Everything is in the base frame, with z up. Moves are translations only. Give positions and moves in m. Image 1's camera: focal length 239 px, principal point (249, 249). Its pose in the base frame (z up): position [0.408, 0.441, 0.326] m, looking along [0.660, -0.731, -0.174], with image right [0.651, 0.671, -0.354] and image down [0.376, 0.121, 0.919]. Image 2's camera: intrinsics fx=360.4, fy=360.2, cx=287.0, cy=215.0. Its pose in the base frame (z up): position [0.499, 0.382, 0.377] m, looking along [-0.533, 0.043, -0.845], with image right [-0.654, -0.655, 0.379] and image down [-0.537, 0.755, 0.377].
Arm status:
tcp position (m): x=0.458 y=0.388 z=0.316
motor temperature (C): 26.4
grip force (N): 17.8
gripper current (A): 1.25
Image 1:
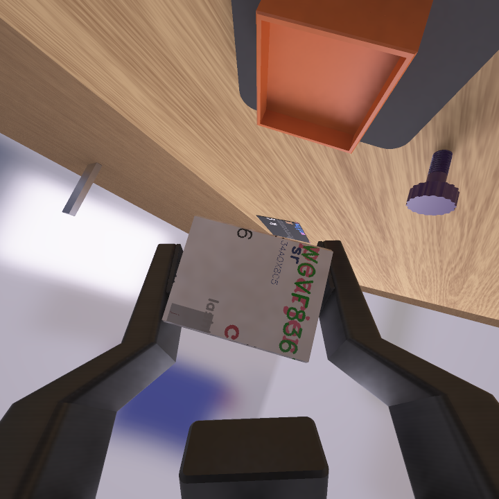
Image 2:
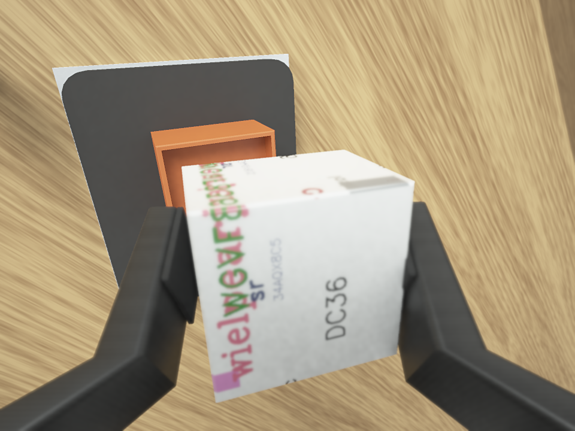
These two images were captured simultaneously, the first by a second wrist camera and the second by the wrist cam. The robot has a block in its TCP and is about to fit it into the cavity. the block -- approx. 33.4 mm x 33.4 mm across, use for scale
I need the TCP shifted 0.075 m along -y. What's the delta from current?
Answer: x=0.000 y=-0.075 z=0.000
